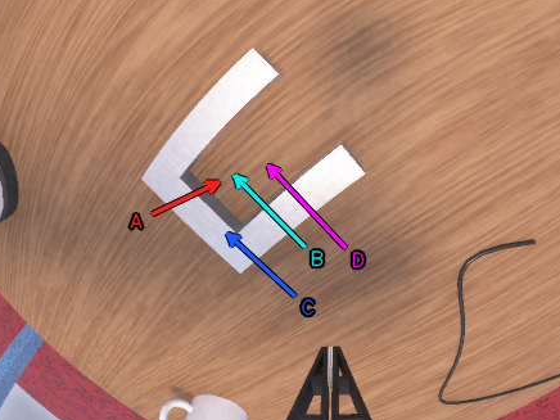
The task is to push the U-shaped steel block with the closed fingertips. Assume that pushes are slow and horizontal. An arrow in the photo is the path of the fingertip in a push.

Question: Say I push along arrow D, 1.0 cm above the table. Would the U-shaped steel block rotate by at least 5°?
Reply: Yes
